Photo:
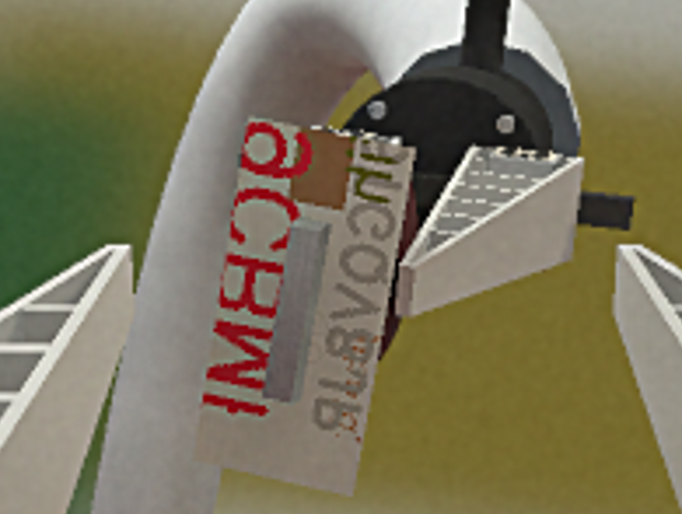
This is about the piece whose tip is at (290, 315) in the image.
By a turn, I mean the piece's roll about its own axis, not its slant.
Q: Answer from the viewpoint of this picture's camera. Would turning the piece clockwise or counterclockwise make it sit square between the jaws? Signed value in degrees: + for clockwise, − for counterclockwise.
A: -4

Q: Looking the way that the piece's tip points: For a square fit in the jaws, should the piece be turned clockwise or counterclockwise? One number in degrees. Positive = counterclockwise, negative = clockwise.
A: -4

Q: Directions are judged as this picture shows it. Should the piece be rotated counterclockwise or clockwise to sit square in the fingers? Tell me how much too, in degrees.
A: counterclockwise, 4 degrees

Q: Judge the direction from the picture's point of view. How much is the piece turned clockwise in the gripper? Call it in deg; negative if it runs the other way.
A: 4
